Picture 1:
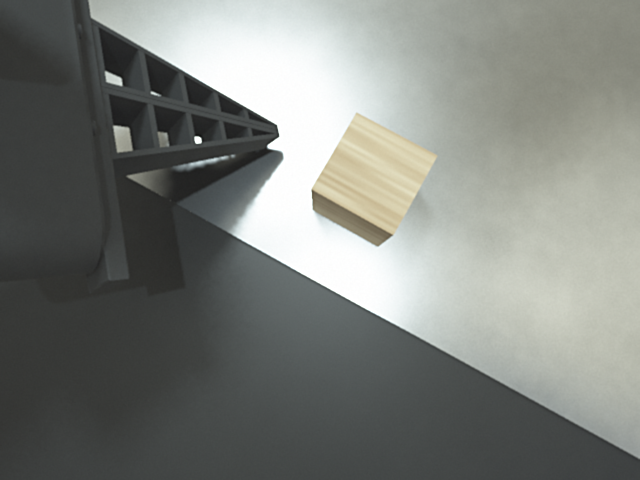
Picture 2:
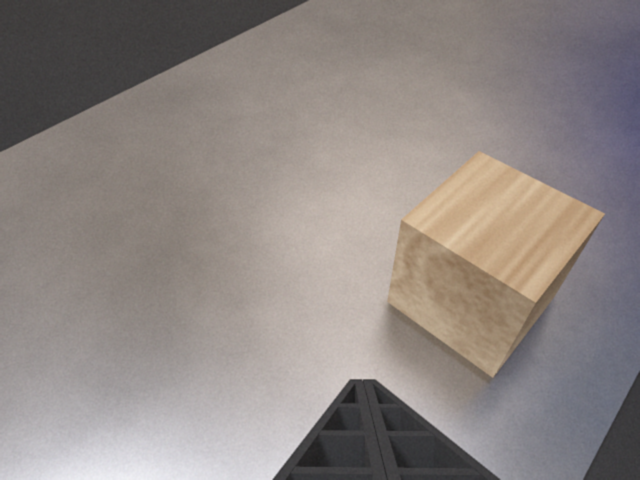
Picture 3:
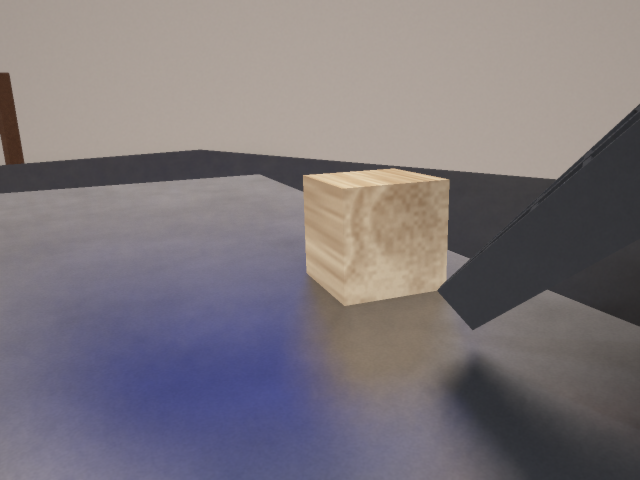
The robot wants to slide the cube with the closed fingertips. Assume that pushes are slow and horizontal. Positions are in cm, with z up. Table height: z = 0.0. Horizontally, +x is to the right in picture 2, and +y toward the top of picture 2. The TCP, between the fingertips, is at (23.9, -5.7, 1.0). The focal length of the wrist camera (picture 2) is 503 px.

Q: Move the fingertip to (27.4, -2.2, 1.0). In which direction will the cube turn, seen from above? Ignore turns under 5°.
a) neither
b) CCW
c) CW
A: a

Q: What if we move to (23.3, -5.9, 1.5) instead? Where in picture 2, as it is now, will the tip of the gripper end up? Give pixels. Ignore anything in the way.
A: (340, 401)
